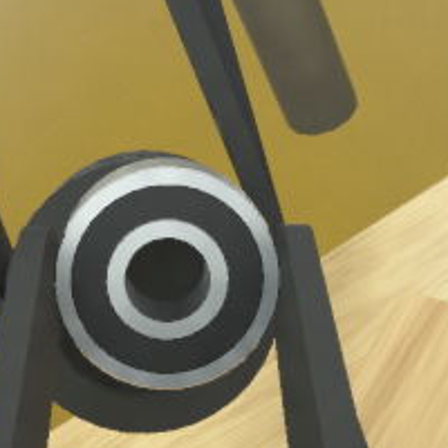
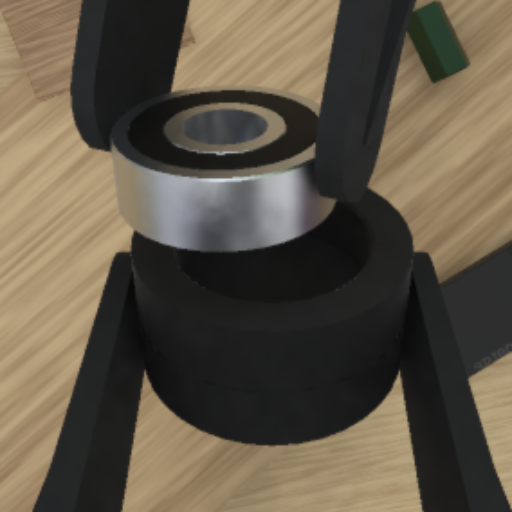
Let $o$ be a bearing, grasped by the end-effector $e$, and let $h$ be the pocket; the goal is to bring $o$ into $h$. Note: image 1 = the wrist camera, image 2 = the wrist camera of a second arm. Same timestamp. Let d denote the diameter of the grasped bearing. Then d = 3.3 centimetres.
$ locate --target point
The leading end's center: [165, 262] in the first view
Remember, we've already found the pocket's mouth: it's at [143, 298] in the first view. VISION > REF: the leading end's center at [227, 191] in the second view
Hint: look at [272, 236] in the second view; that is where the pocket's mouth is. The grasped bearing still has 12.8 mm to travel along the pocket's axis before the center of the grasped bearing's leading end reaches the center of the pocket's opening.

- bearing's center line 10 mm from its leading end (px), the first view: [167, 278]
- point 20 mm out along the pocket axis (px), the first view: [140, 328]
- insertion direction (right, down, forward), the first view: [0.00, -0.06, 1.00]
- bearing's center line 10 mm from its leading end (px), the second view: [225, 131]
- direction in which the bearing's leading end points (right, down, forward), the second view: [0.01, 0.87, 0.48]
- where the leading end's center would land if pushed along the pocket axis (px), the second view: [230, 259]
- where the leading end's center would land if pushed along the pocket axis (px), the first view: [165, 248]
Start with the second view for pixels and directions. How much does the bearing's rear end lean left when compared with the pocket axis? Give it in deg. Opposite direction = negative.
0.5
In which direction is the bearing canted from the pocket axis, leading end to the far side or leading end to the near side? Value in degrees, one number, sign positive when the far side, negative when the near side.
-3.0
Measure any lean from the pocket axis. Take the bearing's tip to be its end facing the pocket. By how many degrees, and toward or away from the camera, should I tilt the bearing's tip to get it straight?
3.0 degrees, away from the camera.
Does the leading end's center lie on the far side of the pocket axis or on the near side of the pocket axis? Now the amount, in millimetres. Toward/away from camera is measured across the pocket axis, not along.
6 mm to the near side
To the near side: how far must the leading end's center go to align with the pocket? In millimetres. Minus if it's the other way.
-6
